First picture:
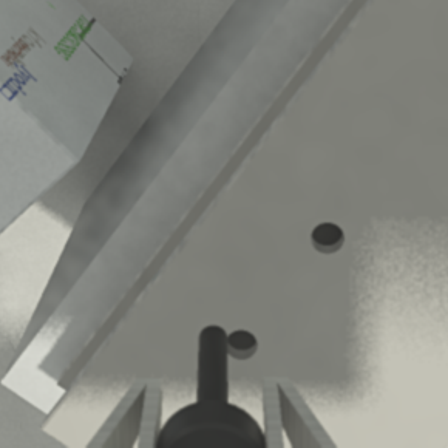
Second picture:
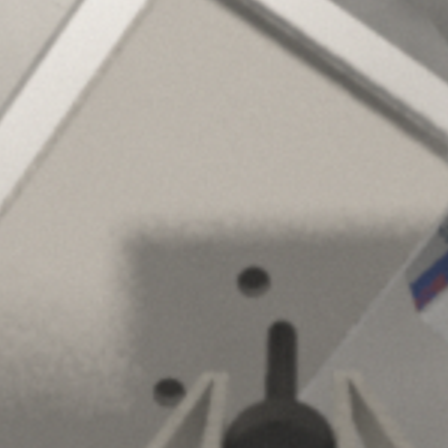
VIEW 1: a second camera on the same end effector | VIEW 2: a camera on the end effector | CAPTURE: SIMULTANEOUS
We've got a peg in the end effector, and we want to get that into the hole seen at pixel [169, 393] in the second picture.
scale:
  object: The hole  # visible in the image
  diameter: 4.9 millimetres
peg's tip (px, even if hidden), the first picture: (213, 336)
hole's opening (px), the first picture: (327, 238)
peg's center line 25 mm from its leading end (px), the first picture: (211, 427)
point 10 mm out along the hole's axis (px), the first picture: (329, 264)
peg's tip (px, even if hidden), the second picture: (282, 332)
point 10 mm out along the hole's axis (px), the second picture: (166, 428)
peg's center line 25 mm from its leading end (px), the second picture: (280, 425)
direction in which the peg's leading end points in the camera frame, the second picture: [0.00, -0.24, 0.97]
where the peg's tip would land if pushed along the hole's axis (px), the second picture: (279, 310)
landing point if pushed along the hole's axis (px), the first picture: (215, 316)
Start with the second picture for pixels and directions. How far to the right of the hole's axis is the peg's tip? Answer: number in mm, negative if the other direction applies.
16.1
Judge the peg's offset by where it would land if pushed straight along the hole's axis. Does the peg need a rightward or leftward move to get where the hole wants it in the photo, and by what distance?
Leftward, 16.1 mm
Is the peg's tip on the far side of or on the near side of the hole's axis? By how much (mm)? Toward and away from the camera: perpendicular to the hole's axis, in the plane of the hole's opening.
near side, 12.9 mm
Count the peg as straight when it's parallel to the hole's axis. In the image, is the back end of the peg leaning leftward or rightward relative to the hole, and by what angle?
Leftward, 3°
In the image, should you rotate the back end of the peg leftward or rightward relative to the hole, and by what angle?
Rightward, 3°
